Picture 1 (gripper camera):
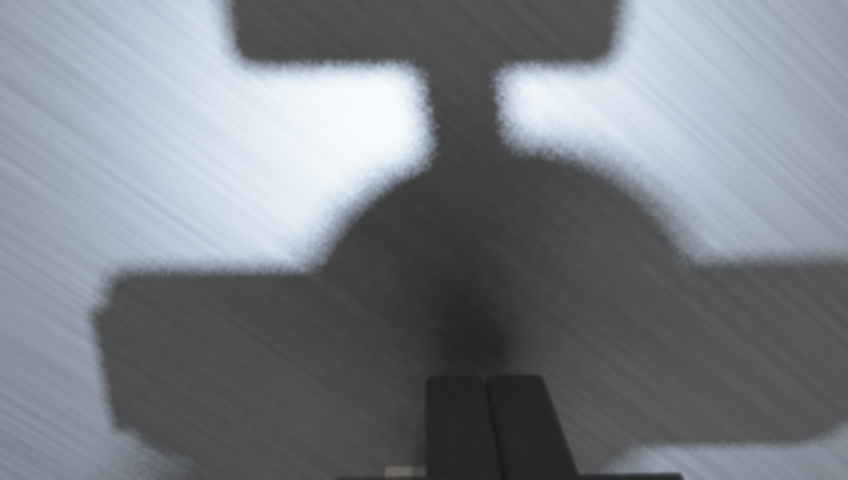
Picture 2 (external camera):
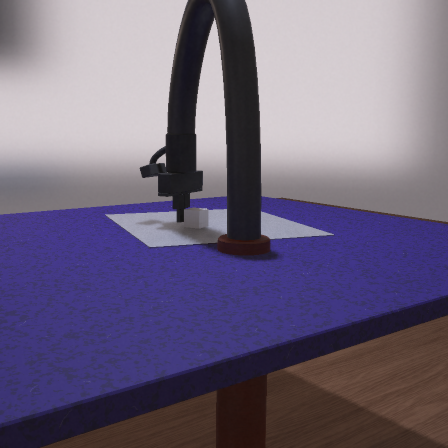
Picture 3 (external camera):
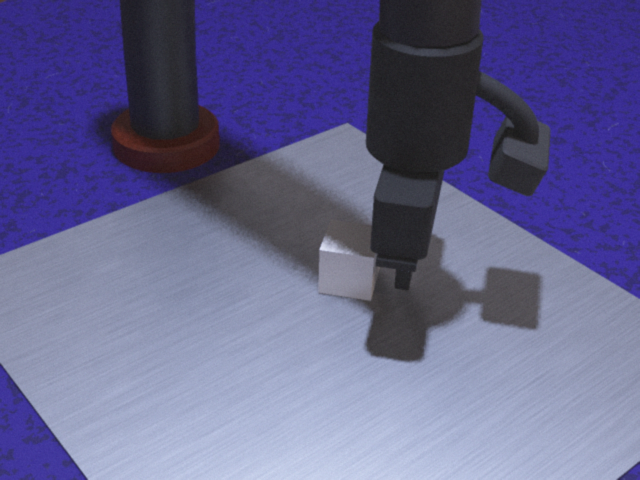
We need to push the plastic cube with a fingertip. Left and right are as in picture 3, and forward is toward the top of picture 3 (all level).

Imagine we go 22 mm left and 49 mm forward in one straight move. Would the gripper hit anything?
Yes.
